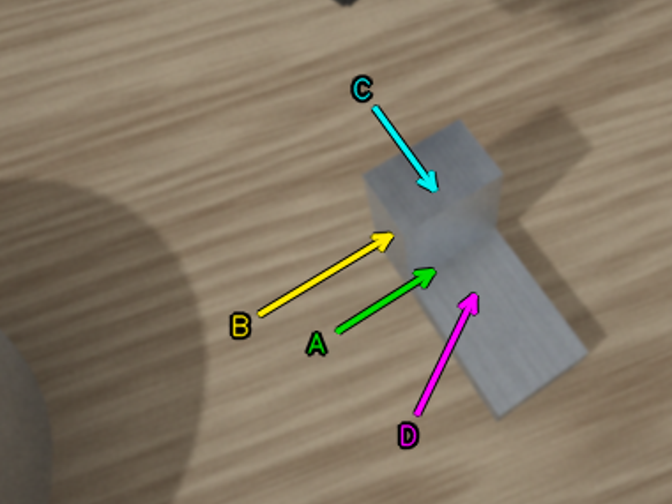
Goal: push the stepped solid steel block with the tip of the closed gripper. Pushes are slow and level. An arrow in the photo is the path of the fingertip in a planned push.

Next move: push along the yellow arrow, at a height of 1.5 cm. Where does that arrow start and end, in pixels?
From (260, 314) to (389, 235)

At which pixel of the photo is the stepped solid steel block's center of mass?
(455, 250)

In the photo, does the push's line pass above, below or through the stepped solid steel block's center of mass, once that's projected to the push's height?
Above it

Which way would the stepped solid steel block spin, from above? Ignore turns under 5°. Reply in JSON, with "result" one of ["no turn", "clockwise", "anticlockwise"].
{"result": "clockwise"}
